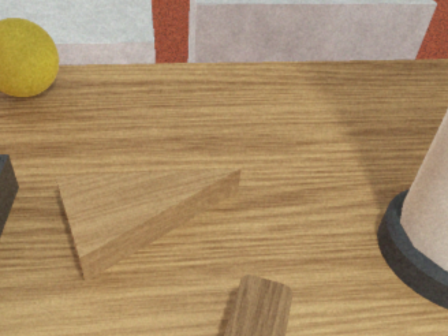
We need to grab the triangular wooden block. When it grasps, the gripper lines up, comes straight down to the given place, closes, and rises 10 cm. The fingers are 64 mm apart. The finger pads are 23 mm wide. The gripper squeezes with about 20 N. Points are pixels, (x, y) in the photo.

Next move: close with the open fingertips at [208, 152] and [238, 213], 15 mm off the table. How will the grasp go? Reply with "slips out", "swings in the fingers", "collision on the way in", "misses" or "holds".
holds
